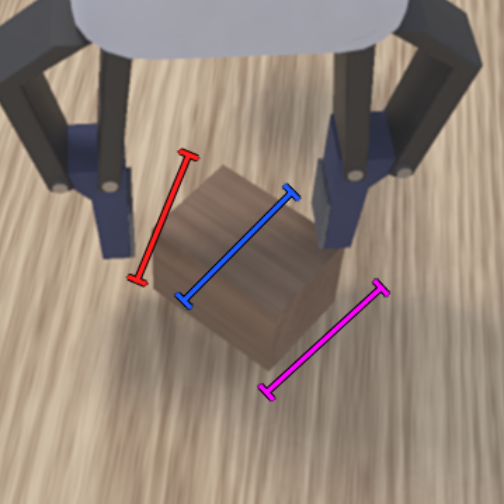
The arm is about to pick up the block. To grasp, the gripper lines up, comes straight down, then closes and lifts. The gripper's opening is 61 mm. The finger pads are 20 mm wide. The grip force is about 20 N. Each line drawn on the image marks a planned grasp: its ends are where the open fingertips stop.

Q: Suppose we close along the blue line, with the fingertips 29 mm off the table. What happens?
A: It's held firmly, and lifts cleanly.
